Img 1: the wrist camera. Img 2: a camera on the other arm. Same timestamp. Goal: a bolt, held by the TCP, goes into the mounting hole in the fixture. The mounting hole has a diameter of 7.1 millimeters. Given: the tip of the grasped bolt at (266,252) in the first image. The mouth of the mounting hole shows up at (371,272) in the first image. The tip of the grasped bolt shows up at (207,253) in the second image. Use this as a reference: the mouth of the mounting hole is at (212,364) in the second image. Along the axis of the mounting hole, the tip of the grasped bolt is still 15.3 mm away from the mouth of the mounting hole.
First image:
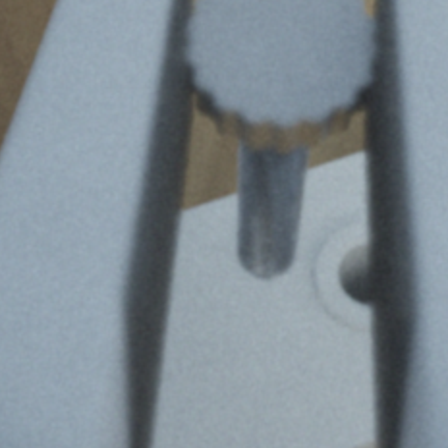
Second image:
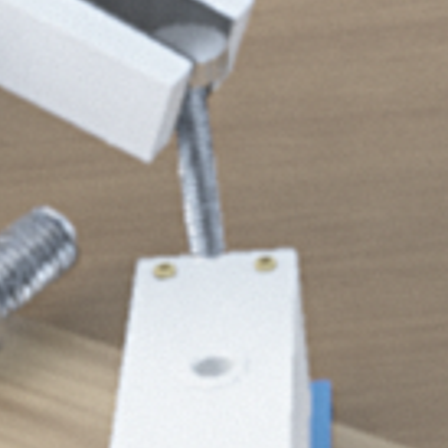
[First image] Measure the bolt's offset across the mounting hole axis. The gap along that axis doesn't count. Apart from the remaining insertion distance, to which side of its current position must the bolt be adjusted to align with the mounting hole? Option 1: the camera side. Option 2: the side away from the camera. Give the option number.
2

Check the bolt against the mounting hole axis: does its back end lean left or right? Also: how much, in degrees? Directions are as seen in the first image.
Right, 1°

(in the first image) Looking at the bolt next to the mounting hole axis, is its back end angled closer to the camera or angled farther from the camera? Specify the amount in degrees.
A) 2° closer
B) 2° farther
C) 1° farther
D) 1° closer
B

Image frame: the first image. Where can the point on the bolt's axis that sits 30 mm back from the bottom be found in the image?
(277,102)

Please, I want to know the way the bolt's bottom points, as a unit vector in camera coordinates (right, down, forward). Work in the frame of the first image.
[-0.07, 0.56, 0.83]

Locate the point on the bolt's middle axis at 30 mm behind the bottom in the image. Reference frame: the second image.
(189,99)

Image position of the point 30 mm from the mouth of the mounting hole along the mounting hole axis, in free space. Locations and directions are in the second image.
(190,216)

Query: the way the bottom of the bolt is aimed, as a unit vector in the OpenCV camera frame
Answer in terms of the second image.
[0.05, 0.72, 0.70]

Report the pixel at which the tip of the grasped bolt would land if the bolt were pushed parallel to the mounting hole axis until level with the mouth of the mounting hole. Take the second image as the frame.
(218,325)

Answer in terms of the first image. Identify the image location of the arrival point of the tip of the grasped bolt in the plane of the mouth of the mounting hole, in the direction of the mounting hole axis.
(264,305)
